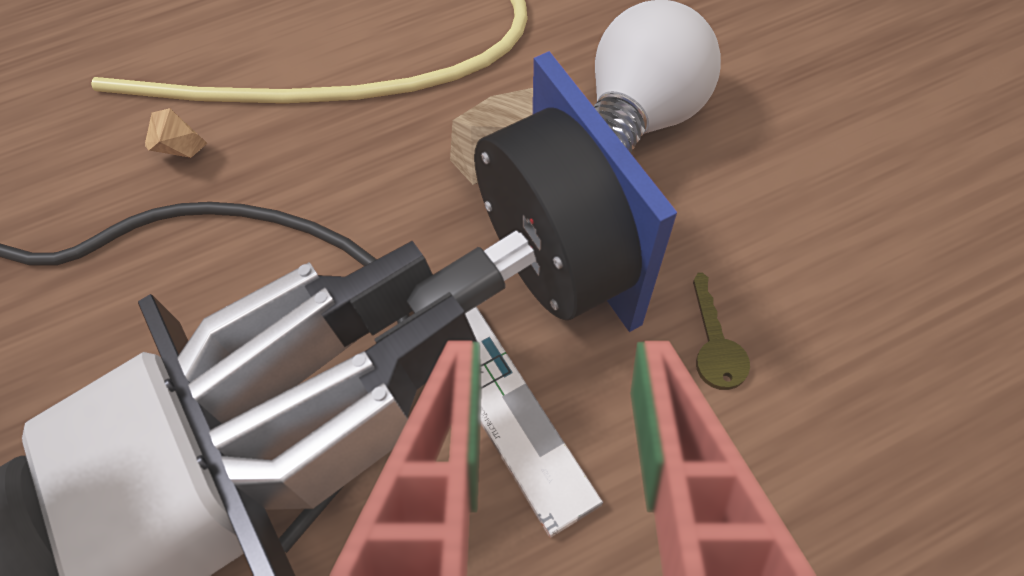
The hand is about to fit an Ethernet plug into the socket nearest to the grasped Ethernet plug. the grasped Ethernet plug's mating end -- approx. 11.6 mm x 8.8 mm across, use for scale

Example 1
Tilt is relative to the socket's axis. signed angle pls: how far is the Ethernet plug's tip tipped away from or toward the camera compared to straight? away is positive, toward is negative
-4°
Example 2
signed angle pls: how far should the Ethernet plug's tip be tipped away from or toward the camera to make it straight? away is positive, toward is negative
+4°
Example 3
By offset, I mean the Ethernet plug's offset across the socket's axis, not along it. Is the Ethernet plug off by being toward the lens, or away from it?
Toward the lens, 4 mm.
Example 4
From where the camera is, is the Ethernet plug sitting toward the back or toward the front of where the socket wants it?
front
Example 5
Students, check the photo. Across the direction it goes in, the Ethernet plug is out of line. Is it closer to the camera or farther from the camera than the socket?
Closer
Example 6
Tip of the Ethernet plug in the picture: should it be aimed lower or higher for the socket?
lower
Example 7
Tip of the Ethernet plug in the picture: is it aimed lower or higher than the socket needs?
higher
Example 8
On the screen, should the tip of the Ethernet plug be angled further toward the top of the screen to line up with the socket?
No
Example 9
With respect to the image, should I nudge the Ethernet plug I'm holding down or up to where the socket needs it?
up
